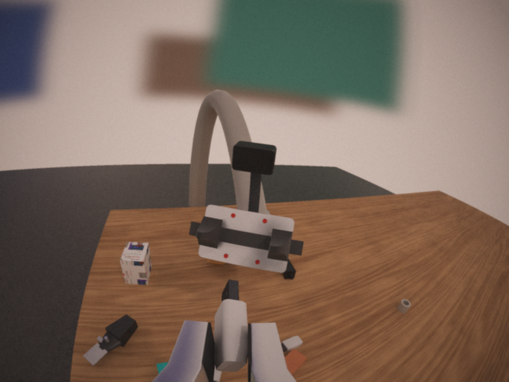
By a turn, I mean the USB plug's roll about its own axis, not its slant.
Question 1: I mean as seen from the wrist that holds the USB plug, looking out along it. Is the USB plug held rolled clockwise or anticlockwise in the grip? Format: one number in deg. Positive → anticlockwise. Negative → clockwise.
-19
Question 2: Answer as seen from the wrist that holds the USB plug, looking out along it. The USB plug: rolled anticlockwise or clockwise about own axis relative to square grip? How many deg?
Clockwise, 19°
